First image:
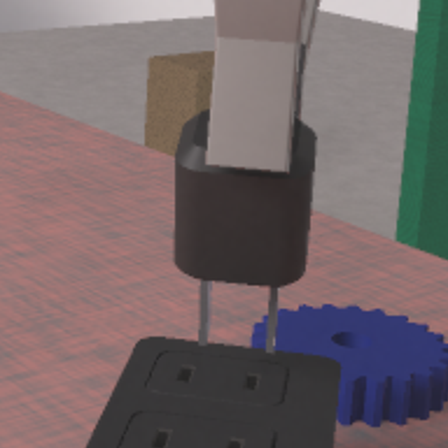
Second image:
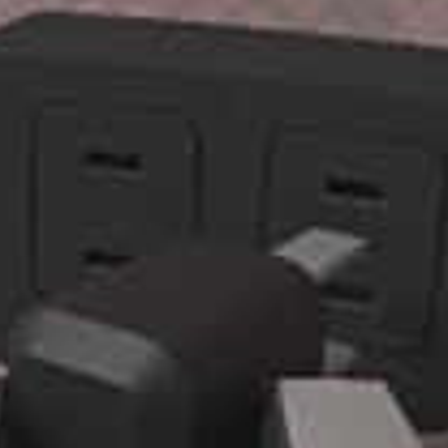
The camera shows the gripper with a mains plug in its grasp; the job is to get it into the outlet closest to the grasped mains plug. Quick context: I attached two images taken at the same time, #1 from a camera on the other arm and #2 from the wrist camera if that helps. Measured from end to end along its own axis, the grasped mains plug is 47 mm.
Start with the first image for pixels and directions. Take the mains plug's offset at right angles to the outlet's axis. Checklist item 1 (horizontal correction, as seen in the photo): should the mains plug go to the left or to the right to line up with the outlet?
Left
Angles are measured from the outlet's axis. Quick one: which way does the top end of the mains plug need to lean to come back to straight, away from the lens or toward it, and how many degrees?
Away from the lens, 18°
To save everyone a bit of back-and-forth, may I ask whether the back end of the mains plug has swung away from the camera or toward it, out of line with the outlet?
Toward
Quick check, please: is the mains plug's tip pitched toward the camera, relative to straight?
No
